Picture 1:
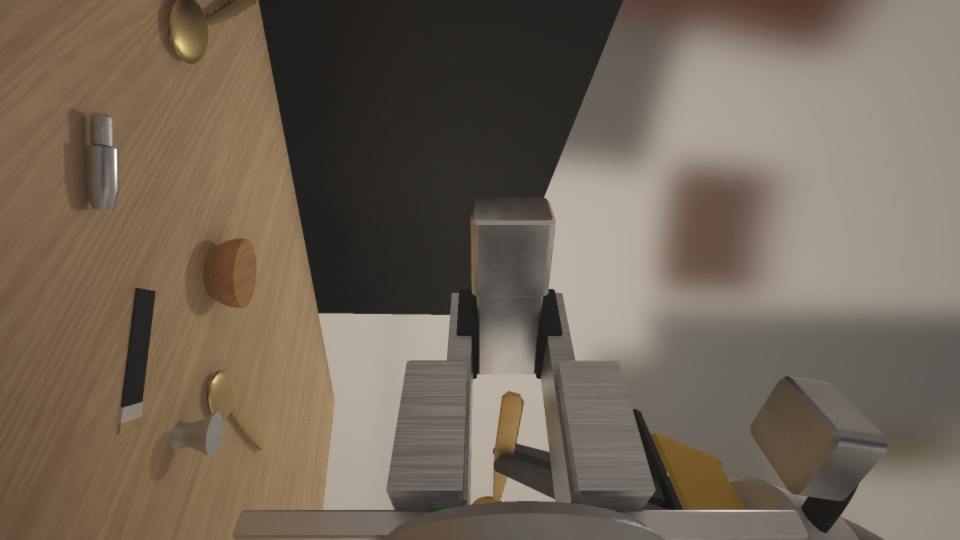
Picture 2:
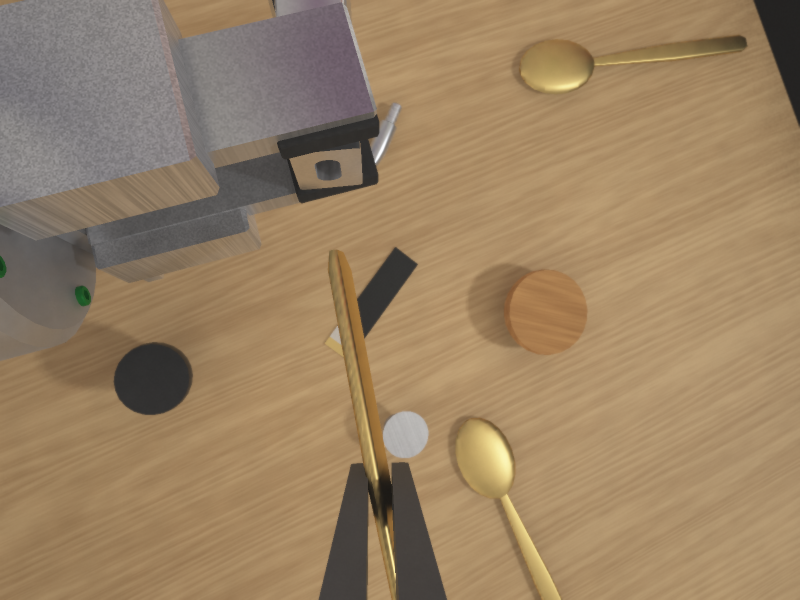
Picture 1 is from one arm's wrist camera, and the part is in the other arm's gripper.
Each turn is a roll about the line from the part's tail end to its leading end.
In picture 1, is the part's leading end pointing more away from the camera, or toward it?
Toward
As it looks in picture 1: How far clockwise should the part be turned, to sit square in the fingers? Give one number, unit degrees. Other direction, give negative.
-16
